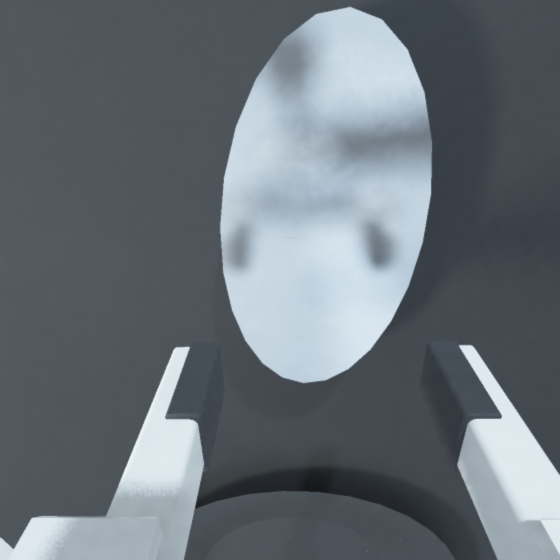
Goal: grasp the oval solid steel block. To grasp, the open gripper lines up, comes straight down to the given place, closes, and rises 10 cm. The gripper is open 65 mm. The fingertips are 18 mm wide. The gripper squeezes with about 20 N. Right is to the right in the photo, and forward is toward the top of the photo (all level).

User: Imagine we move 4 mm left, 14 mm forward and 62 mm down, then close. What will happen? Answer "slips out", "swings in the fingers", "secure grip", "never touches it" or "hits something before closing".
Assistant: hits something before closing

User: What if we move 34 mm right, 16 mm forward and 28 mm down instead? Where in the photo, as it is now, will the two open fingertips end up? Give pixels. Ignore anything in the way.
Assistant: (321, 285) and (499, 283)

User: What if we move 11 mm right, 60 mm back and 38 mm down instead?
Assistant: (266, 415) and (403, 415)

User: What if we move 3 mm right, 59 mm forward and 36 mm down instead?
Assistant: (236, 163) and (428, 159)

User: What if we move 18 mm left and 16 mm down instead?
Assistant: (178, 339) and (358, 338)

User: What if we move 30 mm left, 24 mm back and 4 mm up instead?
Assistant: (138, 430) and (326, 430)

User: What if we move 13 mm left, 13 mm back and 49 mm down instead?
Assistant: (211, 319) and (356, 318)
